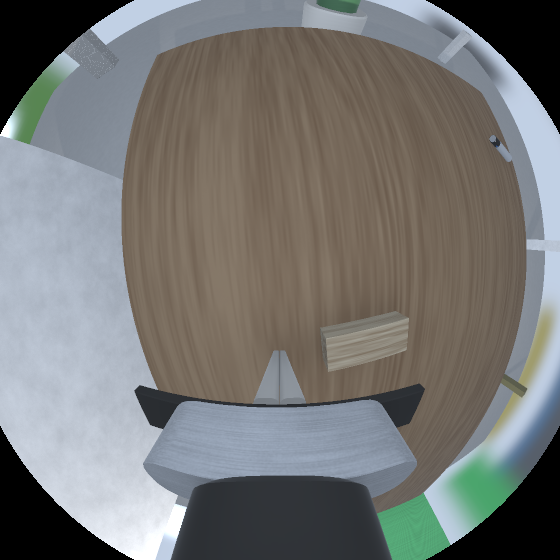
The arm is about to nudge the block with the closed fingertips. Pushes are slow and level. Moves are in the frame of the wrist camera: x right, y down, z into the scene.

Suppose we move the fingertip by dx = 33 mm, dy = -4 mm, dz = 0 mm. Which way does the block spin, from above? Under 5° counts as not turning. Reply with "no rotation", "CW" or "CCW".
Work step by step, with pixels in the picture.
The push goes from (279, 355) to (327, 348).
In the picture, it goes mostly right.
The center of mass is at (365, 340).
The push's line passes through the center of mass.
Pushing right, through the center of mass, slides it with almost no turn.
Answer: no rotation

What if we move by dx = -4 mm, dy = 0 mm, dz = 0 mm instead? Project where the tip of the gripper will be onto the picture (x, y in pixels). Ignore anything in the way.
(272, 354)

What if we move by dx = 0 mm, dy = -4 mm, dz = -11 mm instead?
(279, 355)

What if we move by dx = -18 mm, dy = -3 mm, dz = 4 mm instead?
(253, 348)
